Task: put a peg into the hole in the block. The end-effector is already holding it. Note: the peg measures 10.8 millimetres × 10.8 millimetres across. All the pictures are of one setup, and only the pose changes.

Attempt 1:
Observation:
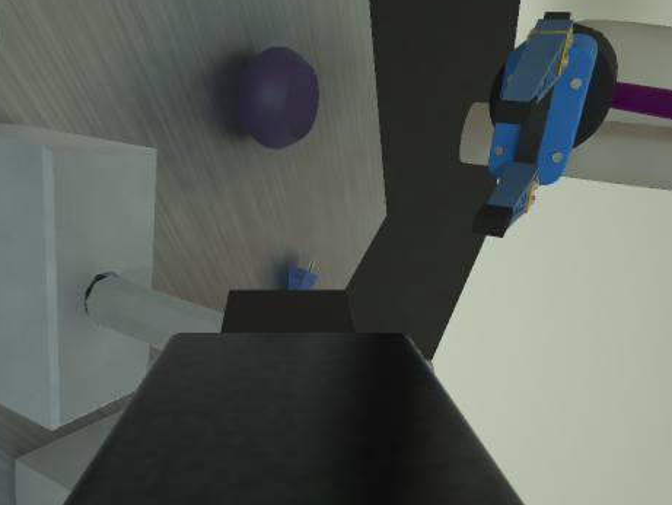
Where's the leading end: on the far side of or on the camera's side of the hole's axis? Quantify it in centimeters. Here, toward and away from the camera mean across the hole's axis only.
camera's side, 0.46 cm
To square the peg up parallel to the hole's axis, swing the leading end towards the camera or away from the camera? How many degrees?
towards, 0.2 deg

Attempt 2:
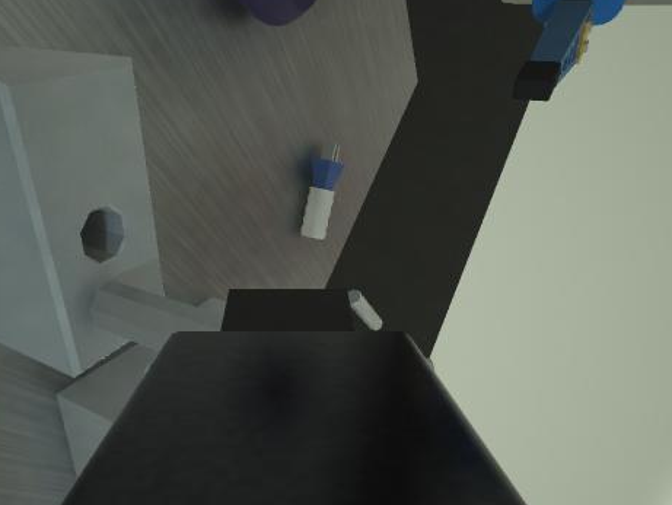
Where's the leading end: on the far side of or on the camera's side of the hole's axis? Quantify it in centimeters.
far side, 0.55 cm
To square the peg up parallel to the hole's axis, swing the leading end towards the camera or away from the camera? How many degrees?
towards, 1.8 deg
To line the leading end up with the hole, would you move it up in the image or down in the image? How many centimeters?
up, 1.44 cm

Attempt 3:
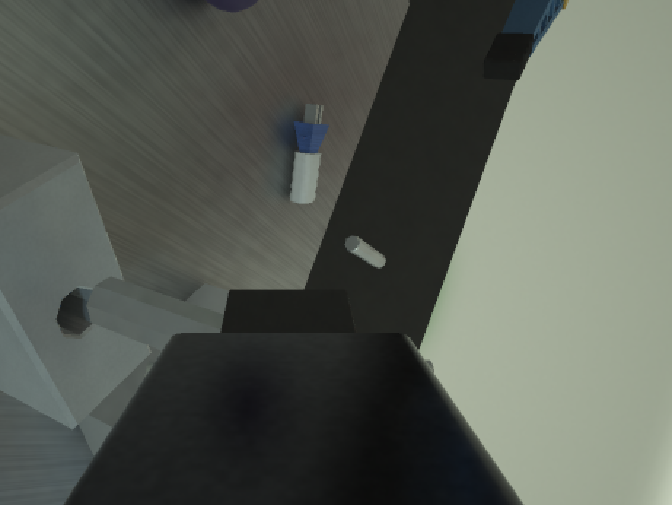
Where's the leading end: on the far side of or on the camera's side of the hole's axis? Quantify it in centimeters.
camera's side, 0.63 cm
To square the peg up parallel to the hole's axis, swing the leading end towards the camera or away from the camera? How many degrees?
towards, 0.9 deg
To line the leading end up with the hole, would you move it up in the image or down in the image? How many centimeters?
down, 0.45 cm

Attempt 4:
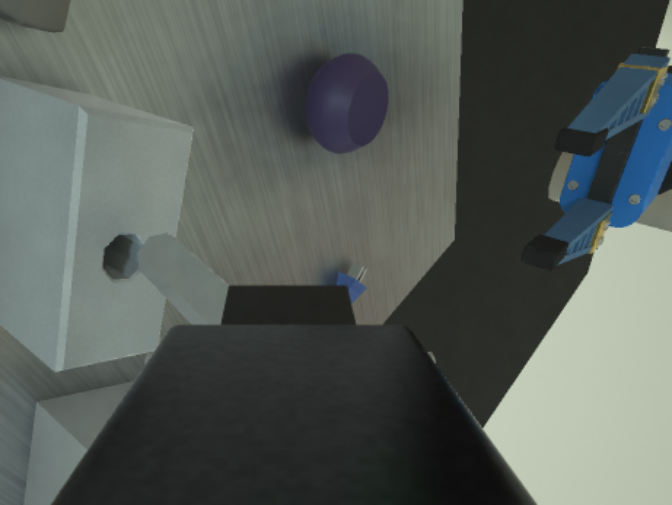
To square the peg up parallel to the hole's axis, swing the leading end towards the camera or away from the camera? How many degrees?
towards, 6.5 deg
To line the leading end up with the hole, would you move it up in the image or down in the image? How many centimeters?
down, 0.45 cm

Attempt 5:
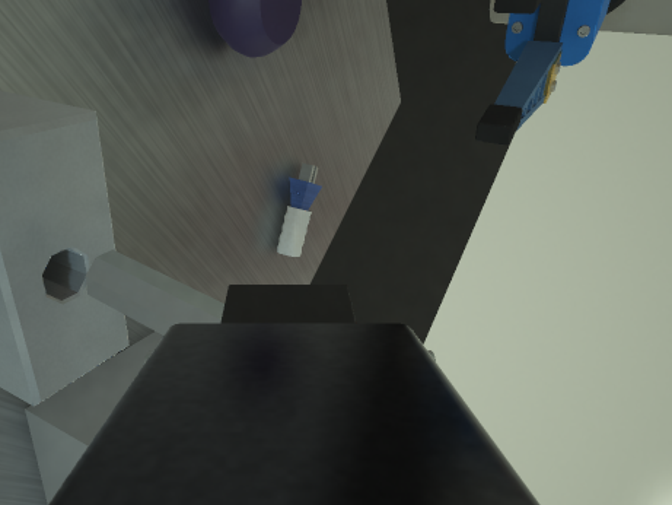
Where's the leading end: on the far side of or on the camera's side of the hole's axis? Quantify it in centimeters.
camera's side, 0.24 cm
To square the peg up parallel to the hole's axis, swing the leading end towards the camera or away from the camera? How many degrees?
away, 3.0 deg
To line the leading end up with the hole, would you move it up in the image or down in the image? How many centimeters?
down, 0.32 cm

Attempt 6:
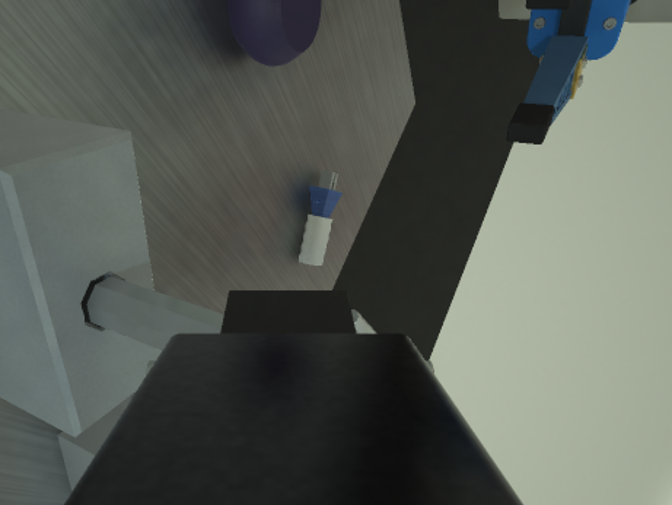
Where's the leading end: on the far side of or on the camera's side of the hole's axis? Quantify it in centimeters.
0.00 cm
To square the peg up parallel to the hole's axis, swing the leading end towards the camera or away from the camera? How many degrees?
0.0 deg
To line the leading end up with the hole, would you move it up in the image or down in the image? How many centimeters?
0.00 cm

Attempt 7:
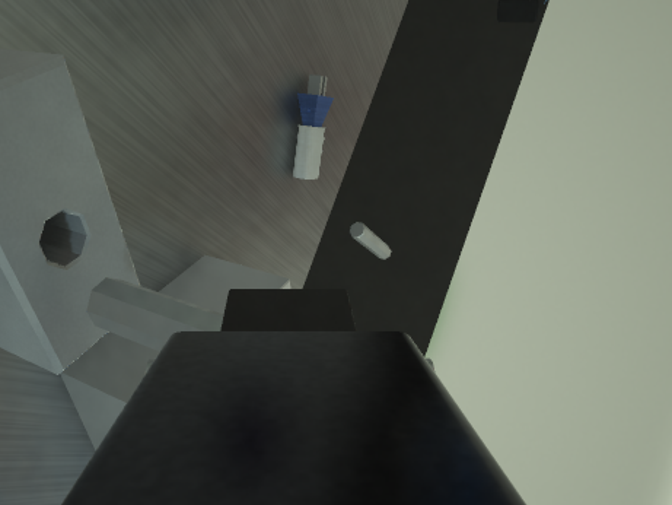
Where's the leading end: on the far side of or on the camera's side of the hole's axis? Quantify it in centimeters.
far side, 0.65 cm
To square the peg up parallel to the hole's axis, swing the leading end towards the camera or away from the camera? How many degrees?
0.0 deg
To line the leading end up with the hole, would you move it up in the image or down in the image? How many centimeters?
up, 1.01 cm
